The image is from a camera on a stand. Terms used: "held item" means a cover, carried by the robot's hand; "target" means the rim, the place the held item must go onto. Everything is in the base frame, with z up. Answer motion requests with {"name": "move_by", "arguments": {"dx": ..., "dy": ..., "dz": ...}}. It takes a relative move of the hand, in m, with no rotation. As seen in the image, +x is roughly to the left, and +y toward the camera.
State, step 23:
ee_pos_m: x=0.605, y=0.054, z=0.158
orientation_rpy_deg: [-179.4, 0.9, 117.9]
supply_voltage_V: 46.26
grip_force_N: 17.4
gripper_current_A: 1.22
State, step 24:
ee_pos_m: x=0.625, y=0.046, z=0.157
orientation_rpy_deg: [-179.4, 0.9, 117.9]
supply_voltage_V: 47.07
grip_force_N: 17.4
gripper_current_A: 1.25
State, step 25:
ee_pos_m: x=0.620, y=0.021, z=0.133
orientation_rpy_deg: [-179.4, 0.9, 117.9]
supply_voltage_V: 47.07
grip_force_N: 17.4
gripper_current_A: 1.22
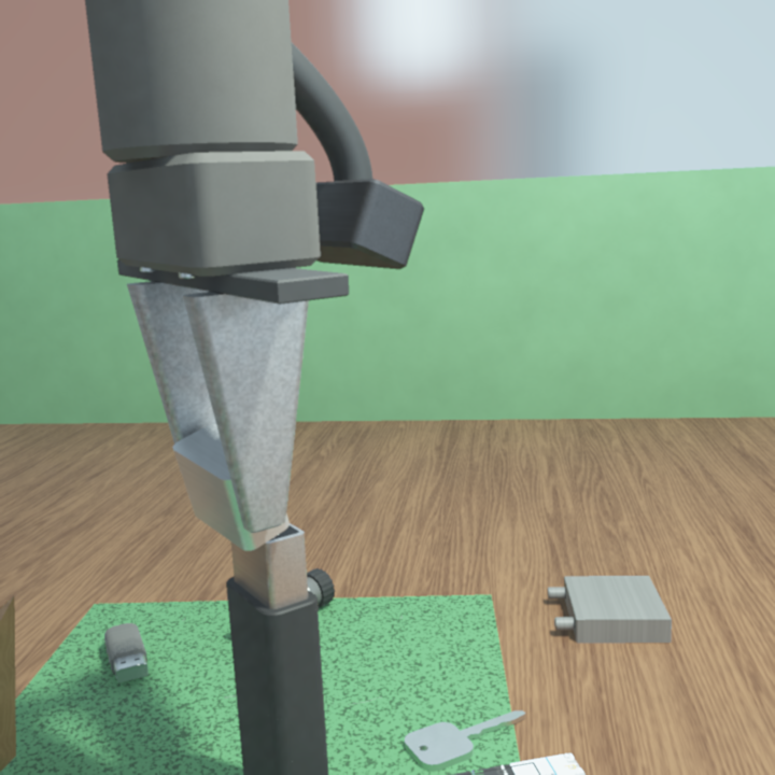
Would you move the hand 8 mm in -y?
{"name": "move_by", "arguments": {"dx": 0.000, "dy": -0.008, "dz": 0.000}}

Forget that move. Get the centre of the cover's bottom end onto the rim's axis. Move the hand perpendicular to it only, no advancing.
{"name": "move_by", "arguments": {"dx": -0.007, "dy": -0.012, "dz": 0.000}}

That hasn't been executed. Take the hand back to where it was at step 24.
{"name": "move_by", "arguments": {"dx": 0.005, "dy": 0.025, "dz": 0.024}}
